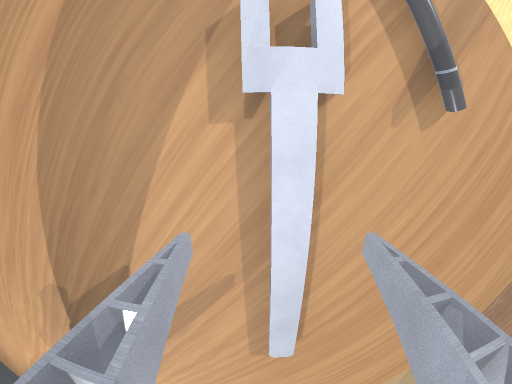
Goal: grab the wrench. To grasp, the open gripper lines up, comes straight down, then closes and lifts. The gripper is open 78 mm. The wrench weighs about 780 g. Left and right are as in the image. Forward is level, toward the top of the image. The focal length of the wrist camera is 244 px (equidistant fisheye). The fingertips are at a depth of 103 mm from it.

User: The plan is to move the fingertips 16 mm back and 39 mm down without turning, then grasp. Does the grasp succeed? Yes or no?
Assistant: Yes
